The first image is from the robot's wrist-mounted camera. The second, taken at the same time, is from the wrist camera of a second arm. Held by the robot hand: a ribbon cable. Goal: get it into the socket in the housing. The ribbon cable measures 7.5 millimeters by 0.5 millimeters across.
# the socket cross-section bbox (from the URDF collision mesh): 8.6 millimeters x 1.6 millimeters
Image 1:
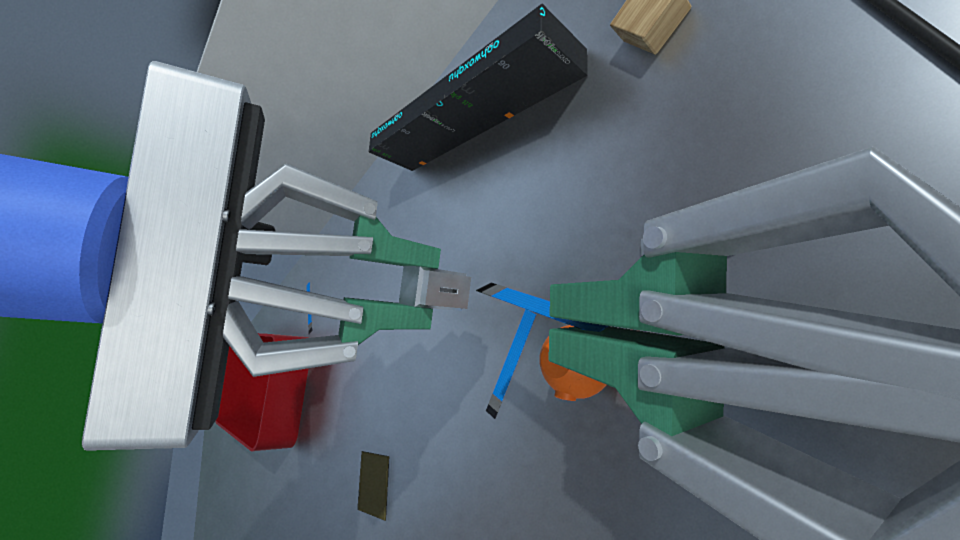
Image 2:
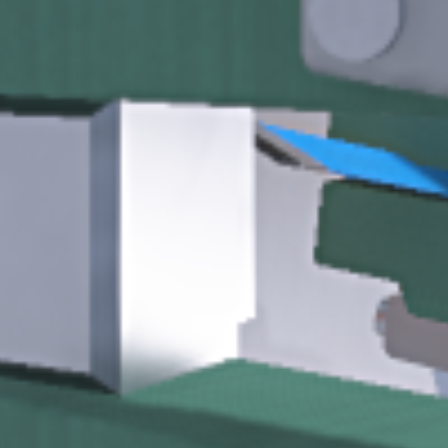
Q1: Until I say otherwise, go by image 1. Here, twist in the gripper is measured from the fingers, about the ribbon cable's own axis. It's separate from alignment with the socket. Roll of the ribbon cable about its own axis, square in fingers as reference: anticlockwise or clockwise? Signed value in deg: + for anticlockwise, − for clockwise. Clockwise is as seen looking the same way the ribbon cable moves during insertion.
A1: 23
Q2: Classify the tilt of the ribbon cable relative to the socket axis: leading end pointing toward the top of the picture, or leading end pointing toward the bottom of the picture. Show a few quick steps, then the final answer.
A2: Leading end at (483, 286)
50 mm back along its center line: (583, 320)
If it were straight, that would be at (587, 296)
The difference has a component of 24.4 px toward the bottom of the picture
At about 3.52 px/mm, that's 24.4 / 3.52 = 6.9 mm
Its tail end leans asin(6.9 / 50) = 8° that way, so its leading end points toward the top of the picture
So: Up
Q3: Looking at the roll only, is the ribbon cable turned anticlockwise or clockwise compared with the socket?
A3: Anticlockwise
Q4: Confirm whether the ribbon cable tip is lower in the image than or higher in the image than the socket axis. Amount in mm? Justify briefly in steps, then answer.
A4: Leading end at (483, 286), socket at (449, 290)
Gap along the axis ≈ 24.5 mm
Pushed straight in, it lands at (450, 283)
Its miss has a component of 7.1 px toward the top of the picture
Scale that way ≈ 2.31 px/mm
Offset = 7.1 / 2.31 = 3.1 mm
So: Higher, 3.1 mm
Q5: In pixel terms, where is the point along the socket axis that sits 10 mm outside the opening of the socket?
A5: (461, 292)
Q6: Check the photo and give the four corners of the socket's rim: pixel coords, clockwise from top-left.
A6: (440, 287), (457, 289), (457, 293), (440, 291)
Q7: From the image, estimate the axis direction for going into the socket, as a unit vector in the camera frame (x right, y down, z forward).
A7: [-0.58, -0.02, 0.81]
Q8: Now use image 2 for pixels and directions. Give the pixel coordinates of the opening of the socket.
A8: (106, 198)
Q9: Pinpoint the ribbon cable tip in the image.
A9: (243, 136)
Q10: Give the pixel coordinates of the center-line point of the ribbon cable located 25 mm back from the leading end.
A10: (352, 159)
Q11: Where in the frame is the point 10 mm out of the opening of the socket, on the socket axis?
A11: (168, 188)
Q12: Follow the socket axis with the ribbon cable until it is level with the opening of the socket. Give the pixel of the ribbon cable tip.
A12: (103, 155)
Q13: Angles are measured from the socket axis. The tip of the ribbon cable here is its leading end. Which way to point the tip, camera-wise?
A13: Away from the camera.
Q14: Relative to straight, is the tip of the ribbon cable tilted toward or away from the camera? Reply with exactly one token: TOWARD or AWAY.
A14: TOWARD
